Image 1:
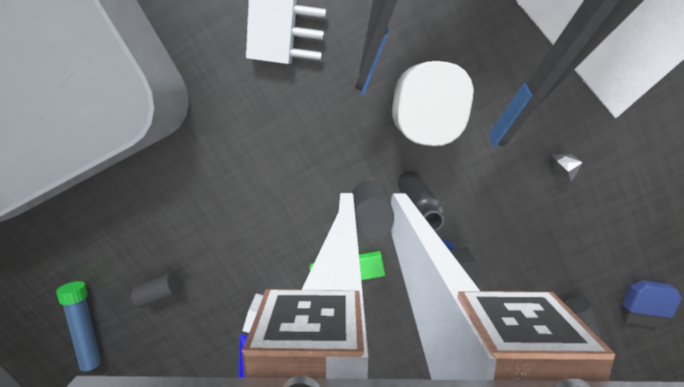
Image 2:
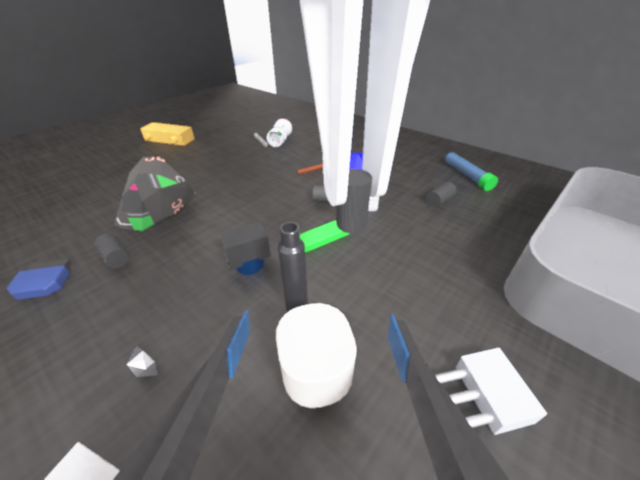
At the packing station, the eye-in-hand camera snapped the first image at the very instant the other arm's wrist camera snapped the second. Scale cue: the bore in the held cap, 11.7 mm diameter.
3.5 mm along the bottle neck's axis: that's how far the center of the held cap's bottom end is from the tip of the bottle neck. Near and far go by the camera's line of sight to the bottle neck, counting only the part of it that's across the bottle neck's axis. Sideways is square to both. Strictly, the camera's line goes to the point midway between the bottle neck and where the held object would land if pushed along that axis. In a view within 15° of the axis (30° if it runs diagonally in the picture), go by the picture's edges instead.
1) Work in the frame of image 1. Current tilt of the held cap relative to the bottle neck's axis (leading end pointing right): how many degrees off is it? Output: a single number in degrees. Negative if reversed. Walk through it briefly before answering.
Leading end at [368, 197]
20 mm back along its center line: [371, 211]
If it were straight, that would be at [371, 211]
The difference has a component of 0.7 px right
At about 2.35 px/mm, that's 0.7 / 2.35 = 0.3 mm
Its back end leans asin(0.3 / 20) = 1° that way, so its leading end points left
Answer: -1
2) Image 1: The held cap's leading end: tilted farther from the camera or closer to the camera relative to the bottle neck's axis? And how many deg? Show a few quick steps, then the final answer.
If it were straight, the held cap would be seen about 18° from end-on
It's seen about 17° from end-on
Its back end leans 18 - 17 = 1° closer to the camera, so its leading end points farther from the camera
Answer: 1° farther
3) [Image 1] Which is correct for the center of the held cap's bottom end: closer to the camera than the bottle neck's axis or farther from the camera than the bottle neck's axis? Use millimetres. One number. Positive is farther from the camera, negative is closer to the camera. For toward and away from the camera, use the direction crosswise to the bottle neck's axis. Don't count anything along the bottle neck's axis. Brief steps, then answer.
Image 1: leading end at [368, 197], bottle neck at [432, 221]
Image 2: leading end at [351, 224], bottle neck at [289, 227]
Let g be the gap along the axis, d the offset away from image 1's camera, and s the offset to the right in image 1
s ≈ -24.1 mm
In image 1 it looks -24.5 mm out along the axis: 0.42 g + 0.9 d + 0.14 s = -24.5
In image 2 it looks -1.1 mm out along the axis: 0.79 g + 0.5 d - 0.36 s = -1.1
Solving: g = 3.5 mm, d = -25.1 mm
Answer: -25.1
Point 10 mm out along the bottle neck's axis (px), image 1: [437, 229]
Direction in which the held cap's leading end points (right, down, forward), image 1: [0.01, -0.28, 0.96]
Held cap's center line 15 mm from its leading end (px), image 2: [353, 201]
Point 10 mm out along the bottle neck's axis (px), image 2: [288, 213]
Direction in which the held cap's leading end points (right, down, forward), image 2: [0.01, 0.75, 0.66]
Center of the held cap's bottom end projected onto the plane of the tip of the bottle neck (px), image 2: [351, 229]
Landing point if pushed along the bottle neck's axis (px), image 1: [368, 195]
